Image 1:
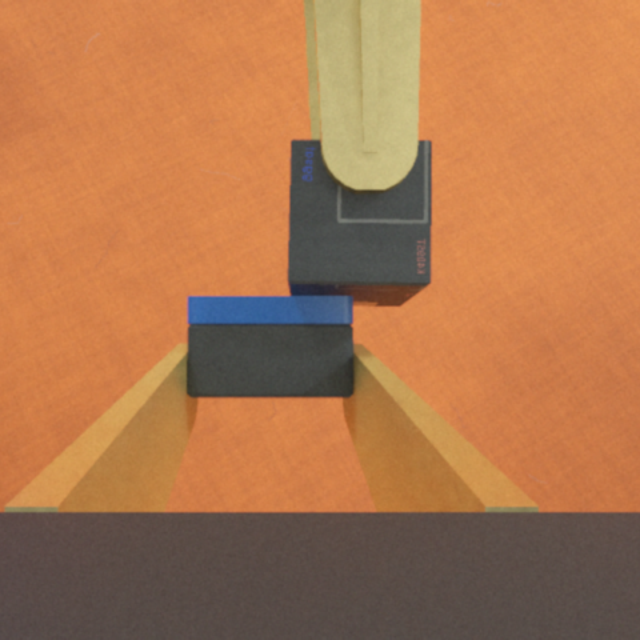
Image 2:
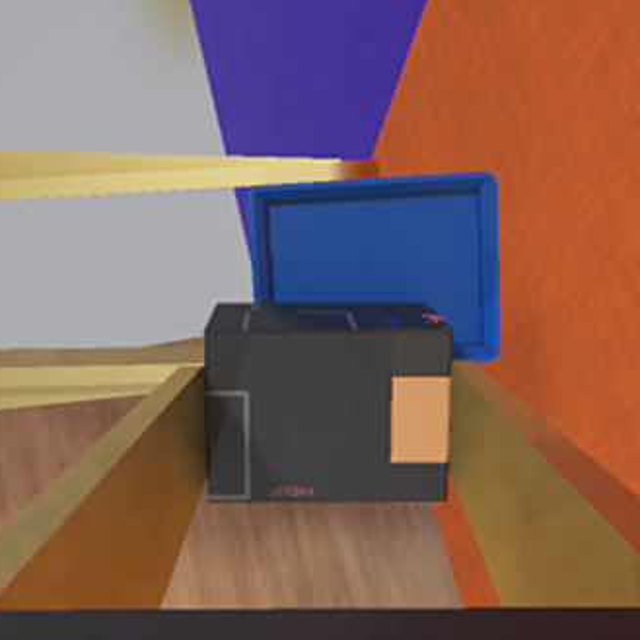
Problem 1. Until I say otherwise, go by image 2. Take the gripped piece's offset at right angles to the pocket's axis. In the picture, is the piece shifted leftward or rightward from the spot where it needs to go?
It's shifted leftward.

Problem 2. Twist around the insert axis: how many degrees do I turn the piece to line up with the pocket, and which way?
3°, counterclockwise

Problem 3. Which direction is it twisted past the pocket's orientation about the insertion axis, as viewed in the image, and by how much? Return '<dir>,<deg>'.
clockwise,3

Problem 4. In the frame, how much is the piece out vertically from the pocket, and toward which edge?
22 mm, toward the bottom edge

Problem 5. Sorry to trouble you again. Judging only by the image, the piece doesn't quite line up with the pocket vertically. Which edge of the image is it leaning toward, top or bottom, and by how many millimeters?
Bottom, 22 mm

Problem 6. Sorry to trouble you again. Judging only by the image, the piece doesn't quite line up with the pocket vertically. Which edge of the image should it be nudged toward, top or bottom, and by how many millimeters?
Top, 22 mm

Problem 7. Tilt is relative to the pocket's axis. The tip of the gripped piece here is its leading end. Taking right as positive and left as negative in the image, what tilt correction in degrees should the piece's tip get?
2°

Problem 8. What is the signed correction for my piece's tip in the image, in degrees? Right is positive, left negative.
2°

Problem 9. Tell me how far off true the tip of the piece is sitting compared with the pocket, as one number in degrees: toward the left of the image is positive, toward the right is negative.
2°
